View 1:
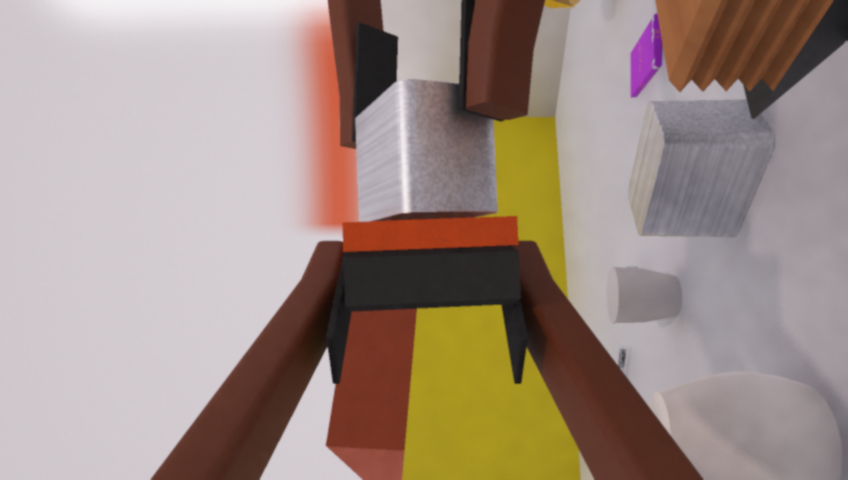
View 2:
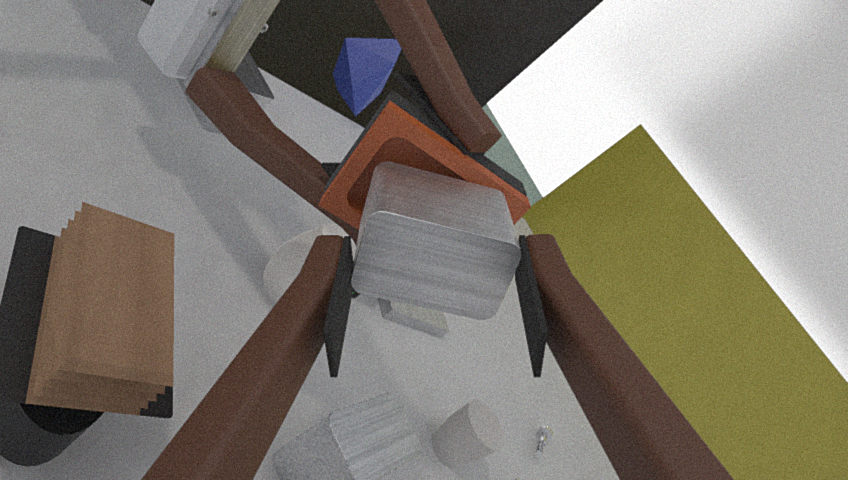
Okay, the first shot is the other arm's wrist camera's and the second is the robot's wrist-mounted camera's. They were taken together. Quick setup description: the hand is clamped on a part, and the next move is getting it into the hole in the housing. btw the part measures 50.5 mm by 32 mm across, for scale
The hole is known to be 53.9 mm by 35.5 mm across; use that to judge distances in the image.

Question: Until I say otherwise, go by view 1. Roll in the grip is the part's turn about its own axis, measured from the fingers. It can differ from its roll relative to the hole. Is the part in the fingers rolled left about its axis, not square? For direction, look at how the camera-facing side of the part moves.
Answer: yes
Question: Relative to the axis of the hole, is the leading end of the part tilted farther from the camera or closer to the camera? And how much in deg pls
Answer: 1° closer
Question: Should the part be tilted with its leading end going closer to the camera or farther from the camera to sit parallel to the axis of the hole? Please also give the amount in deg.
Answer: 1° farther
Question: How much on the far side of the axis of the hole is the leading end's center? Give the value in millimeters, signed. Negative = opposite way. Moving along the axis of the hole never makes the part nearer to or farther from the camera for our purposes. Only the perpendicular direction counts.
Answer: 3
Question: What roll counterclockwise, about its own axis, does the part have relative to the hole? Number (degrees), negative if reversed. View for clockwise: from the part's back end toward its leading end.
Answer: 20
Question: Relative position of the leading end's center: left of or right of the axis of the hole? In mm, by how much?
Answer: 0 mm
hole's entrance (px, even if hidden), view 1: (424, 224)
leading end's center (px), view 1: (423, 219)
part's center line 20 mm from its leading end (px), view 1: (420, 159)
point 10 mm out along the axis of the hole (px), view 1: (423, 193)
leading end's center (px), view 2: (432, 212)
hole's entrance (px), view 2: (425, 206)
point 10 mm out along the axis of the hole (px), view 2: (424, 218)
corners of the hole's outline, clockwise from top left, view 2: (392, 129), (509, 209), (453, 272), (339, 202)
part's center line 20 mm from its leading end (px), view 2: (433, 239)
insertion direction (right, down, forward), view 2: [0.00, -0.50, 0.87]
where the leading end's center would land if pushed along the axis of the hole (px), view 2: (432, 210)
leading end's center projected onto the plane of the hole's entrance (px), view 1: (423, 224)
